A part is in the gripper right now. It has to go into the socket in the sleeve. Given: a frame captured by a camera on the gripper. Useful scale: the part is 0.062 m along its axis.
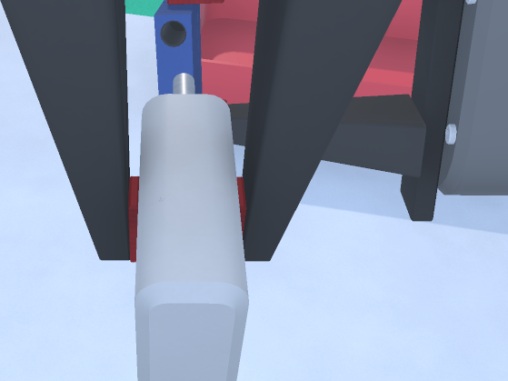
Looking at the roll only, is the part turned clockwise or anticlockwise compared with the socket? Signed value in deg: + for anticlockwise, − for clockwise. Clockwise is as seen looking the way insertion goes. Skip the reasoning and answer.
-5
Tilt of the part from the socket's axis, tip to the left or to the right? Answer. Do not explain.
left
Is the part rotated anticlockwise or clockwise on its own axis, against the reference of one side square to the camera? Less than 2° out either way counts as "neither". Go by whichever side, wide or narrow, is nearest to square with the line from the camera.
clockwise
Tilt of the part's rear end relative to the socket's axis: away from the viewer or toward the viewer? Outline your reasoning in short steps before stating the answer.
Tip at [182, 117]
50 mm back along its center line: [187, 307]
If it were straight, that would be at [148, 228]
The difference has a component of 71.6 px away from the viewer
At about 5.35 px/mm, that's 71.6 / 5.35 = 13.4 mm
Its rear end leans asin(13.4 / 50) = 16° that way, so its tip points toward the viewer
Answer: away
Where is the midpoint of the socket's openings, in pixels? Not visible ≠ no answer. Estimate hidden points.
[175, 71]
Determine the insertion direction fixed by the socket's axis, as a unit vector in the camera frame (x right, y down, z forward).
[0.14, -0.48, 0.87]
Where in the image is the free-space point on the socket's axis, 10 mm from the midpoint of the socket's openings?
[170, 83]
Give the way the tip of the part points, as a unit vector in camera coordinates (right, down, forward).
[0.01, -0.73, 0.68]
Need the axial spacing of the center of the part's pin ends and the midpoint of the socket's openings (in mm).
32.2 mm
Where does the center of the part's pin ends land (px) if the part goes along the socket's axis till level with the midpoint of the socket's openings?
[195, 75]
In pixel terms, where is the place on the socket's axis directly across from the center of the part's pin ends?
[158, 113]
